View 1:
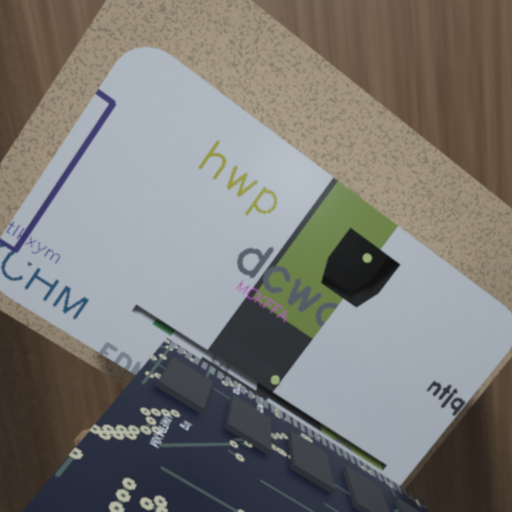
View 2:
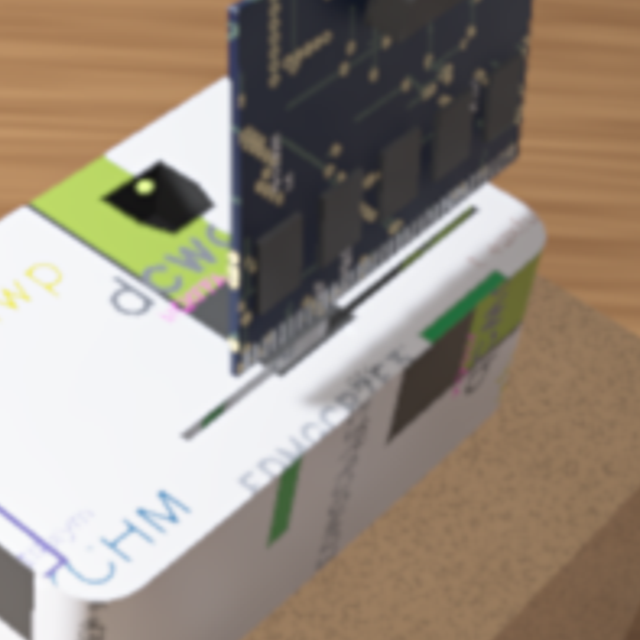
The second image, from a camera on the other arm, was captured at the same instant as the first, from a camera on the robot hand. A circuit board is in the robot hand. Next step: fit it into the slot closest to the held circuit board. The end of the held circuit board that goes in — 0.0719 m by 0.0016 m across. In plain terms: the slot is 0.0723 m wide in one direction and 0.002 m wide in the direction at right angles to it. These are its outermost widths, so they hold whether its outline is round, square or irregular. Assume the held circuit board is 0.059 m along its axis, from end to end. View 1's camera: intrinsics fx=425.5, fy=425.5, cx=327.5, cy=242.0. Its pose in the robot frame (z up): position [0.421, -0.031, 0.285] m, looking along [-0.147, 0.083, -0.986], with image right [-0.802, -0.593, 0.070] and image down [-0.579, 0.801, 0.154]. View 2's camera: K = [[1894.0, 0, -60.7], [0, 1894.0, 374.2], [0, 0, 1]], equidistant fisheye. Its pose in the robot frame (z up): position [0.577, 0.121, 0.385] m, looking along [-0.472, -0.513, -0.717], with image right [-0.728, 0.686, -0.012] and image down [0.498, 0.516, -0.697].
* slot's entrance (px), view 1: (266, 392)
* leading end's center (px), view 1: (299, 425)
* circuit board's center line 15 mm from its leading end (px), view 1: (305, 462)
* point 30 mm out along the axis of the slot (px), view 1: (252, 481)
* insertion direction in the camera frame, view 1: [-0.07, -0.15, 0.99]
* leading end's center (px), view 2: (385, 259)
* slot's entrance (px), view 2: (341, 314)
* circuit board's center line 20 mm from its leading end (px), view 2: (392, 149)
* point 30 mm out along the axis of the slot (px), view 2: (370, 159)
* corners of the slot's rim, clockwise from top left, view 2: (183, 431), (467, 206), (477, 212), (193, 438)
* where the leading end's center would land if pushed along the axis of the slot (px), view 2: (380, 283)
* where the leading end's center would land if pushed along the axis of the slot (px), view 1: (299, 413)
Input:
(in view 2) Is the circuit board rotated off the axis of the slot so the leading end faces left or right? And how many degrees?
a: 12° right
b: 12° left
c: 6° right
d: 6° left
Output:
c
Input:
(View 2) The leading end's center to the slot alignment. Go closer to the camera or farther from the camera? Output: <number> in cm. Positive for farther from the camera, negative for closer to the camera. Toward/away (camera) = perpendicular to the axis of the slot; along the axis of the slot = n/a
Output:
-0.85
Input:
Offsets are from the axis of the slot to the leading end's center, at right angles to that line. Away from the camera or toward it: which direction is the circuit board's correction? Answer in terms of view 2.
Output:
Toward the camera.
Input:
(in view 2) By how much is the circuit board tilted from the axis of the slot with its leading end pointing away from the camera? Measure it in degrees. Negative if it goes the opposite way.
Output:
-4
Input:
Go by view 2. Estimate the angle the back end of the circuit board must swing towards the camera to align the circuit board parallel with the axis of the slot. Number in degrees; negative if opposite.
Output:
4
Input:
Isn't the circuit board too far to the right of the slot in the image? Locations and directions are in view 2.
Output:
Yes
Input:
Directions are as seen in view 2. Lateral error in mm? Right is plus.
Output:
4.9 mm
